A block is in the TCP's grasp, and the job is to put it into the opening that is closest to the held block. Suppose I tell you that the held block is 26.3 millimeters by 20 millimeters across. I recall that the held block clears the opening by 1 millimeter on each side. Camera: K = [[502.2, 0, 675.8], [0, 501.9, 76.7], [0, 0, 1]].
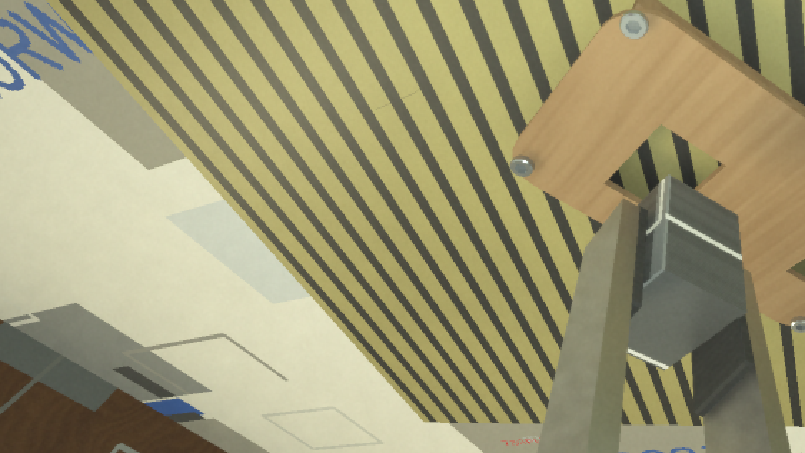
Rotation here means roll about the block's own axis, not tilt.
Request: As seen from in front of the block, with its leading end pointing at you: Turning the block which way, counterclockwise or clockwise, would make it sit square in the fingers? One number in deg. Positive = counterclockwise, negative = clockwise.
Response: -3
